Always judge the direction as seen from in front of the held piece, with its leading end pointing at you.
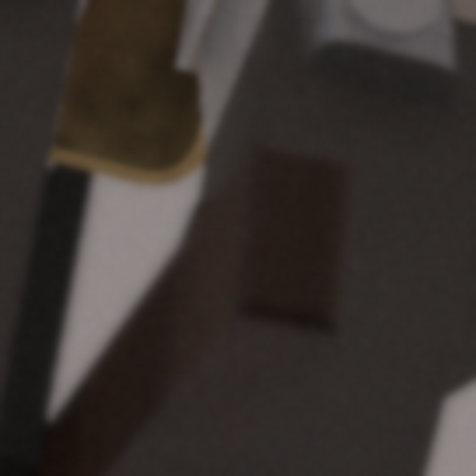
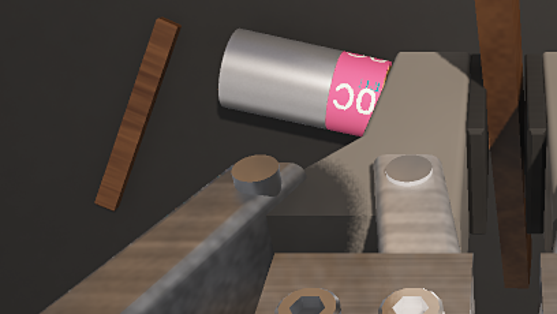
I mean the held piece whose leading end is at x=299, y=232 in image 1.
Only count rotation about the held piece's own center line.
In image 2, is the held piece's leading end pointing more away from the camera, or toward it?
Away

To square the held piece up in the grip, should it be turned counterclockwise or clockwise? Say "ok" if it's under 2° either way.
Clockwise

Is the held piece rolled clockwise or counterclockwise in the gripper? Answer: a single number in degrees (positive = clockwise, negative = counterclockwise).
-5.1
